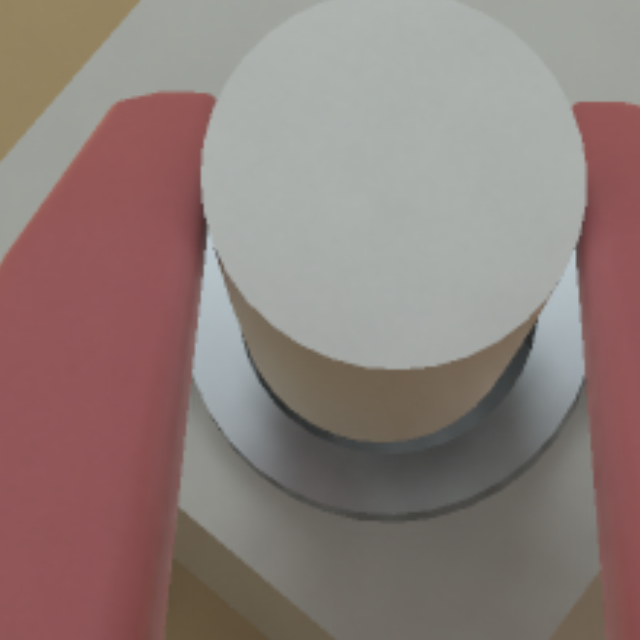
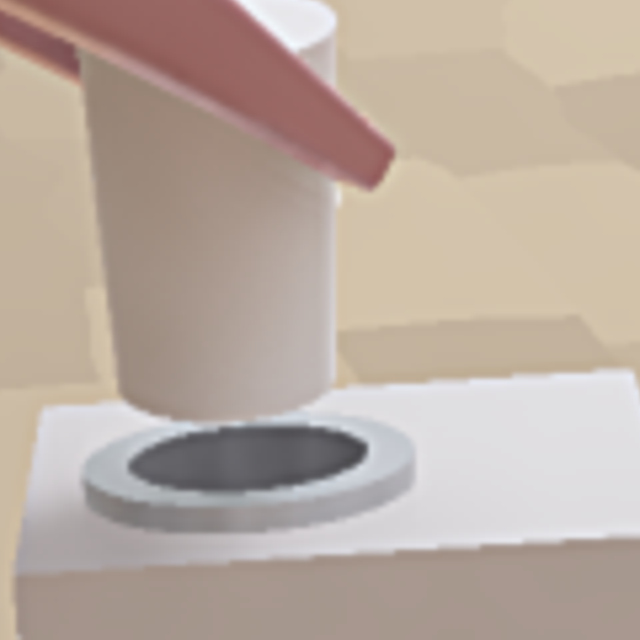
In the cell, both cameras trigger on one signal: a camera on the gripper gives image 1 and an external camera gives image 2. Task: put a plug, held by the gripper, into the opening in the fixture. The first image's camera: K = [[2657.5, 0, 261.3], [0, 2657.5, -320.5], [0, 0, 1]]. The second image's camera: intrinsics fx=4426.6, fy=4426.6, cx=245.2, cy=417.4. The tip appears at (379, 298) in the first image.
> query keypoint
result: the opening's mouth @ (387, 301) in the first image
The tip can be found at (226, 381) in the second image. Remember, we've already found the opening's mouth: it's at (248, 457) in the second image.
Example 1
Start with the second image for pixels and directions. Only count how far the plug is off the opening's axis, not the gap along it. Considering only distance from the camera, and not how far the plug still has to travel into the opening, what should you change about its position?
Move it farther from the camera
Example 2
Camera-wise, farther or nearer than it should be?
Nearer
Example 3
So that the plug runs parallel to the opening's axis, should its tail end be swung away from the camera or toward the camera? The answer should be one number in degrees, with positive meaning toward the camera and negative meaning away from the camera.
-7
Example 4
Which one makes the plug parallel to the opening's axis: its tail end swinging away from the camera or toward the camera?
Away
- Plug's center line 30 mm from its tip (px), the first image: (391, 194)
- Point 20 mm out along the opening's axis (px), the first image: (366, 222)
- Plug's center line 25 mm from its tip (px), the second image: (211, 129)
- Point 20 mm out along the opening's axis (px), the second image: (234, 252)
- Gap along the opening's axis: 8 mm
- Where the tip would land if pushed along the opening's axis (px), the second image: (232, 462)
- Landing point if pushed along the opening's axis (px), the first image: (387, 327)
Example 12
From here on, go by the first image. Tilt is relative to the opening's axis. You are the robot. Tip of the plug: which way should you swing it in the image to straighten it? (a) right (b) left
a
